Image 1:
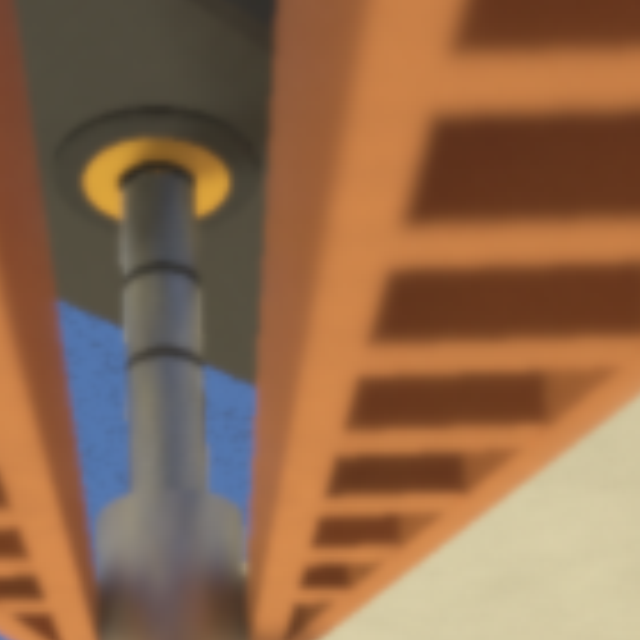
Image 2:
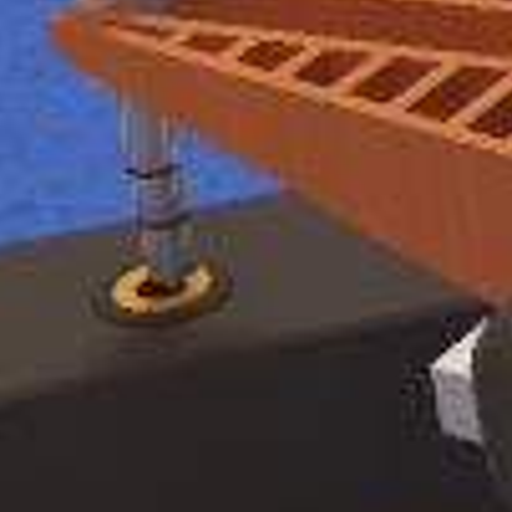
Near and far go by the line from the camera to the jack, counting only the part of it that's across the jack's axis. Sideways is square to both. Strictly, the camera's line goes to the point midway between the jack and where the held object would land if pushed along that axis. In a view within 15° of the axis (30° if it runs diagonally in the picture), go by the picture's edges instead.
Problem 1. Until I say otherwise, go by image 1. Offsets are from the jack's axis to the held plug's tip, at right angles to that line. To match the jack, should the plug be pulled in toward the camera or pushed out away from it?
Pushed out

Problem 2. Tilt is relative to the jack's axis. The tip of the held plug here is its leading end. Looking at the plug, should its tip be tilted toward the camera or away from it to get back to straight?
toward
